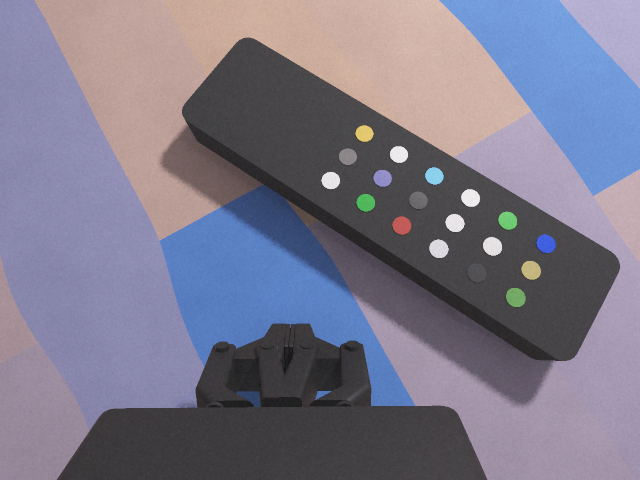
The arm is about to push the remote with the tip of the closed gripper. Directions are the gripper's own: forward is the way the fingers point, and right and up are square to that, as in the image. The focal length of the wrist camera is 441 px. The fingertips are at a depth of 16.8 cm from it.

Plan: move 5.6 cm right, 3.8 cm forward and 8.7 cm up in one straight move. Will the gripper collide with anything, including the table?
Yes.

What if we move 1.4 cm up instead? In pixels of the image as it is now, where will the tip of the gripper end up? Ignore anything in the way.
(290, 305)
